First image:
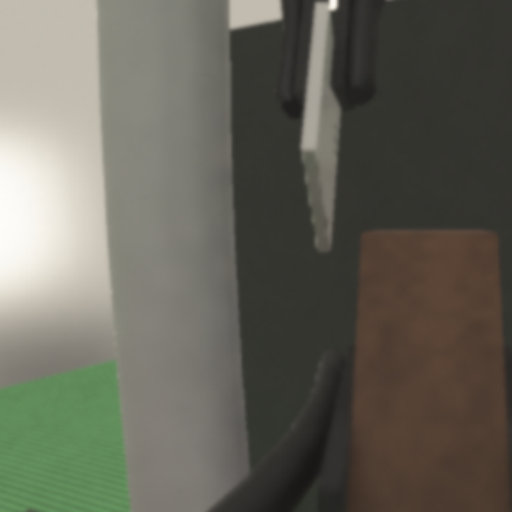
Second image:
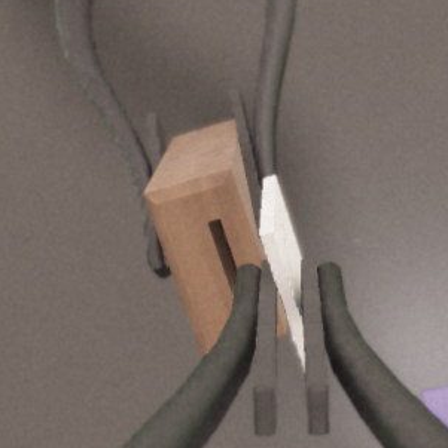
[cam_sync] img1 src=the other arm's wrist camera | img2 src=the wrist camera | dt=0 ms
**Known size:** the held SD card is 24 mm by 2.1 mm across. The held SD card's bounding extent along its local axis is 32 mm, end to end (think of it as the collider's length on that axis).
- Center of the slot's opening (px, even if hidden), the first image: [410, 306]
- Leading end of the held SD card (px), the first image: [316, 204]
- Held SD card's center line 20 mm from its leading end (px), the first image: [324, 109]
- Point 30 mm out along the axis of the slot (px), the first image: [412, 158]
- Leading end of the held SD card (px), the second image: [288, 237]
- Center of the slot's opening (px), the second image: [233, 276]
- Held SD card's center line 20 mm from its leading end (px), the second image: [289, 277]
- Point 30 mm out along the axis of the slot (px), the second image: [223, 341]
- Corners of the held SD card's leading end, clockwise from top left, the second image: [263, 178], [275, 175], [313, 295], [302, 298]
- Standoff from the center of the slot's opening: 12.8 mm
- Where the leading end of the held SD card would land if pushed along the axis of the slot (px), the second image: [288, 216]
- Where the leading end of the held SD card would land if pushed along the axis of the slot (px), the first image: [310, 273]
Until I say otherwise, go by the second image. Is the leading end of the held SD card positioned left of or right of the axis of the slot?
Right
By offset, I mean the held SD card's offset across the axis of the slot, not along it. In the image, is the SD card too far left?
No
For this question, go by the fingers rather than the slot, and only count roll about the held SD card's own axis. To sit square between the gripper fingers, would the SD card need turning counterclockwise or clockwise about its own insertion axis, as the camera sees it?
Clockwise
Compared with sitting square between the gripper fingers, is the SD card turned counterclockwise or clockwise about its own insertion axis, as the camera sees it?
Counterclockwise
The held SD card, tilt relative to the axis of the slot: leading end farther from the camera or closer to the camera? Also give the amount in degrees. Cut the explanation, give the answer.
0°
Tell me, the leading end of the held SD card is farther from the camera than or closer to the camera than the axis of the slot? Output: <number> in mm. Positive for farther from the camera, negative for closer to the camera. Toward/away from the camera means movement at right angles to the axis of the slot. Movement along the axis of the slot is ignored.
-13.2
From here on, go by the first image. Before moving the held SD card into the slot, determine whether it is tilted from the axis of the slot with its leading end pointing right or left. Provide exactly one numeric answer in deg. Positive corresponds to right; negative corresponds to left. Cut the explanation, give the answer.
0
